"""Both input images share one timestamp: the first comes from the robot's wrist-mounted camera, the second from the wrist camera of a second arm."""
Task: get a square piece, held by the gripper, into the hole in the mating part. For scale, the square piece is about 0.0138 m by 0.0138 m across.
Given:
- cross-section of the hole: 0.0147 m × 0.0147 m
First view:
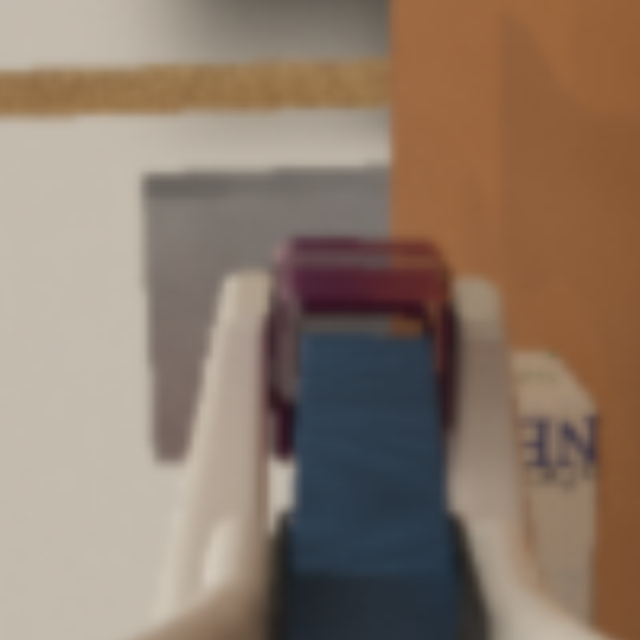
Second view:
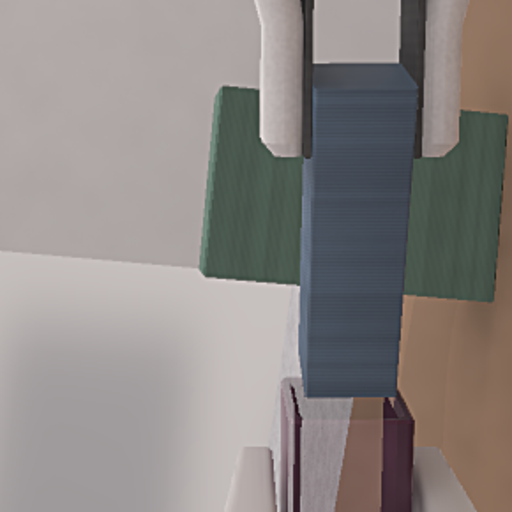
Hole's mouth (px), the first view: [364, 385]
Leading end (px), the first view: [365, 393]
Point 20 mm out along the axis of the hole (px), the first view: [368, 429]
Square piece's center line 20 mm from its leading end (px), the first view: [367, 484]
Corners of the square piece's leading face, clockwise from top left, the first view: [302, 332], [434, 336], [427, 454], [299, 450]
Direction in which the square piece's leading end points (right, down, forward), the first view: [0.02, -0.36, 0.93]
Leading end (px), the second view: [345, 372]
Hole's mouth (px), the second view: [344, 397]
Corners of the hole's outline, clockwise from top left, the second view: [293, 380], [382, 380], [399, 416], [301, 416]
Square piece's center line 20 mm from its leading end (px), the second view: [350, 257]
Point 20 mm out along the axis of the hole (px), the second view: [346, 273]
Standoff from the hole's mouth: 4.2 mm
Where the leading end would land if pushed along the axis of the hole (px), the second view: [344, 397]
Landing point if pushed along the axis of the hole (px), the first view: [365, 385]
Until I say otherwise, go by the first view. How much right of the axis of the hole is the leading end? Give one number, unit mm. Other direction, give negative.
0.1
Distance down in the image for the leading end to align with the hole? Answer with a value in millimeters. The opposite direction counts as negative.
0.0
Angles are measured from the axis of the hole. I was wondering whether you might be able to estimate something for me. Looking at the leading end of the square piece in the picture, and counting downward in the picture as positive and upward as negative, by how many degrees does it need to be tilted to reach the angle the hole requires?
+13.0°
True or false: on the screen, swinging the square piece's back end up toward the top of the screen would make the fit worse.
False
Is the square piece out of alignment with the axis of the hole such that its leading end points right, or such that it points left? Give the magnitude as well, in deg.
0.7° right
